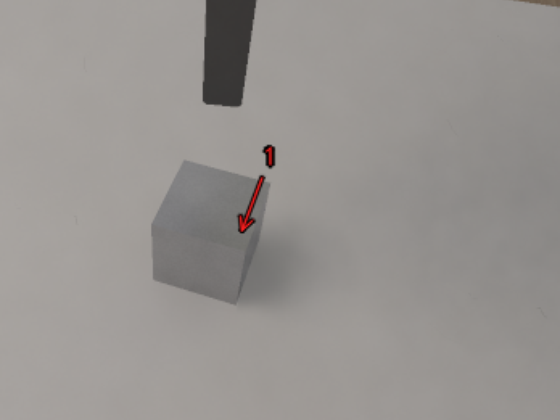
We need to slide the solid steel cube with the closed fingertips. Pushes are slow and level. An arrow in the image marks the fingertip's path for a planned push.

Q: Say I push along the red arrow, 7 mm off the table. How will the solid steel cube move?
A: It slides, and turns clockwise by about 15° (seen from above).
